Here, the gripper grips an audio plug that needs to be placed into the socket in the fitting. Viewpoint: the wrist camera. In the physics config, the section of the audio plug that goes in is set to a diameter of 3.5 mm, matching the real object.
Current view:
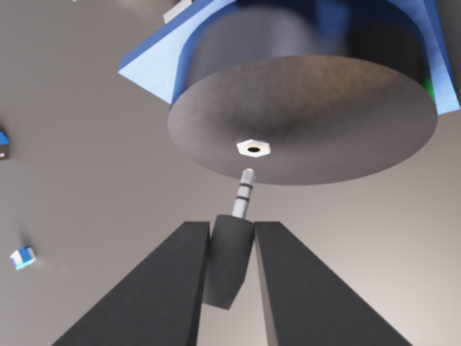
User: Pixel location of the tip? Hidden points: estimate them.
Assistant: (250, 171)

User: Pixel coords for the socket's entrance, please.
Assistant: (253, 149)

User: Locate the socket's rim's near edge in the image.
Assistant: (254, 146)

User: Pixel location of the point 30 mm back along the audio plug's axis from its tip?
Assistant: (219, 287)

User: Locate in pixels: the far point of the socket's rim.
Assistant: (253, 152)

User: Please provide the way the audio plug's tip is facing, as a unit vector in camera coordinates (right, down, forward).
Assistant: [0.25, -0.90, 0.34]

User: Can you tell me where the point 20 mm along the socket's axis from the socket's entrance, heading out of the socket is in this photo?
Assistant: (249, 221)

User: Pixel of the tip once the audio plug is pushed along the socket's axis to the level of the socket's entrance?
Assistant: (251, 148)

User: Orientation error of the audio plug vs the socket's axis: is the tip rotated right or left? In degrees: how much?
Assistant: right, 10°

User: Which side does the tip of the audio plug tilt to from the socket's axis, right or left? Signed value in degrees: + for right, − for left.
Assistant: 10
